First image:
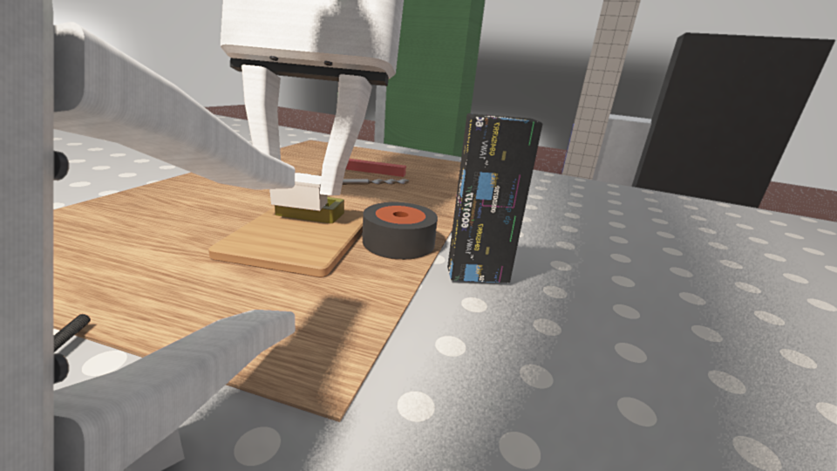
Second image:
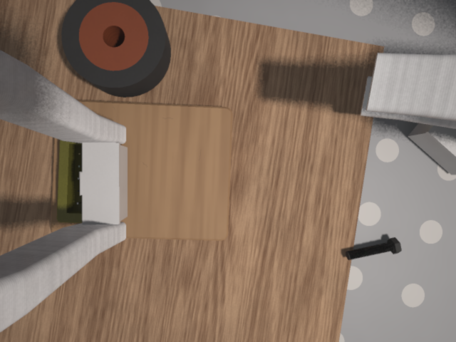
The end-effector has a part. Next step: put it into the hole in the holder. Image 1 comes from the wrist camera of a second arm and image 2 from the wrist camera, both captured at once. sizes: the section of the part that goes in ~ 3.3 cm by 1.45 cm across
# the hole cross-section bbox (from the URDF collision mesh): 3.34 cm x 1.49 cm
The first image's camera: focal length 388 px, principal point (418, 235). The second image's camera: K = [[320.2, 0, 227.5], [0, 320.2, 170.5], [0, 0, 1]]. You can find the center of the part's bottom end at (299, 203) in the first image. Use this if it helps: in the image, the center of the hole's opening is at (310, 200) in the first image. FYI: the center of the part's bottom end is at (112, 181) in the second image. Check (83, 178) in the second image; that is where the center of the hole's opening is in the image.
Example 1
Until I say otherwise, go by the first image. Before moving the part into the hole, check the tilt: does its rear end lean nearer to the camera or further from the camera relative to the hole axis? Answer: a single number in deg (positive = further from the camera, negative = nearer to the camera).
-3
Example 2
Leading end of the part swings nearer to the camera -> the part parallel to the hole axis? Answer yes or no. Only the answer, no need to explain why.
yes
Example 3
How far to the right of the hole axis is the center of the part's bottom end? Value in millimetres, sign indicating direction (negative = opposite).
-7
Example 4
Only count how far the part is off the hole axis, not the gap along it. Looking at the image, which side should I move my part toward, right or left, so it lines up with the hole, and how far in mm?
Right, 7 mm
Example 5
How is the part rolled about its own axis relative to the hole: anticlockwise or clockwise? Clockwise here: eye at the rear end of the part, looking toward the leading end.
anticlockwise
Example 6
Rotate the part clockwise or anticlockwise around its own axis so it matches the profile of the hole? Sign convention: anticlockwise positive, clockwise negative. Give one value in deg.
-2
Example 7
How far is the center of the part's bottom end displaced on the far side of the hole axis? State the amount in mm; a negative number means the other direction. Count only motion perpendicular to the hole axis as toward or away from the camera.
-12
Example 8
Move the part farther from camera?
Yes
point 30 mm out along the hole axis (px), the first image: (308, 157)
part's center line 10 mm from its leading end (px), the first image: (299, 189)
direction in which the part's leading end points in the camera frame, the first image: [-0.08, 0.89, 0.45]
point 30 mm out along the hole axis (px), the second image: (52, 180)
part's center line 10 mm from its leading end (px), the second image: (106, 182)
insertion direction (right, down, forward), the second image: [-0.05, 0.00, 1.00]
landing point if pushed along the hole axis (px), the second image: (113, 181)
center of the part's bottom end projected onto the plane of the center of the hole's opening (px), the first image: (300, 206)
